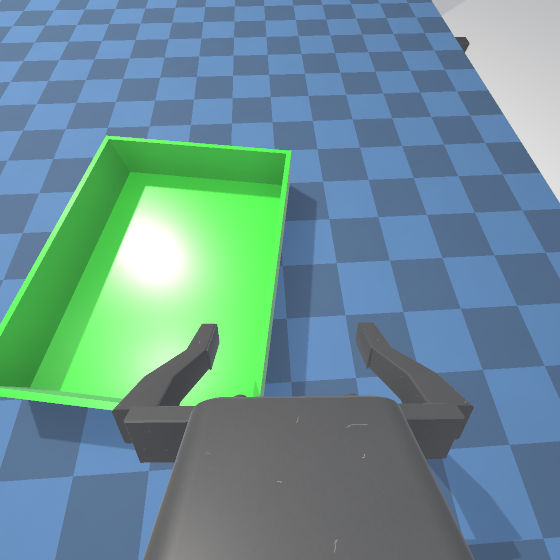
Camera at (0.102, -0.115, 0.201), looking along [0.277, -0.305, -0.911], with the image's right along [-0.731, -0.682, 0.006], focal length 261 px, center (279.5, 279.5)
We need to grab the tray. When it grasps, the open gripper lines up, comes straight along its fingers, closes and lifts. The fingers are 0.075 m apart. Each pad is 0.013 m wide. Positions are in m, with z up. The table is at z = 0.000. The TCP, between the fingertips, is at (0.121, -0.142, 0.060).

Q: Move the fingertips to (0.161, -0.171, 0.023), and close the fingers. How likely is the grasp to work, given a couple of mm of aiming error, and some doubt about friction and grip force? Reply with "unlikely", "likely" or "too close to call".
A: likely

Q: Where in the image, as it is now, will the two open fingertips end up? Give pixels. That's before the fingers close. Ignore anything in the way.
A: (221, 279) and (322, 279)

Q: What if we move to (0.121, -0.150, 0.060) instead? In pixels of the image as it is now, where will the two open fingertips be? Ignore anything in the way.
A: (229, 322) and (364, 321)

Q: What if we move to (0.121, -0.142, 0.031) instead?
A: (227, 343) and (344, 342)

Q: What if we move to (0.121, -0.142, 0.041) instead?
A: (225, 340) and (347, 339)

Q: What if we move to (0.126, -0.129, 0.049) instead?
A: (199, 347) and (330, 345)

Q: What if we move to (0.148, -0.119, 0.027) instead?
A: (174, 341) and (288, 340)

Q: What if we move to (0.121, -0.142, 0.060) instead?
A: (218, 333) and (356, 331)

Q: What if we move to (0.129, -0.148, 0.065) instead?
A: (214, 311) and (353, 310)
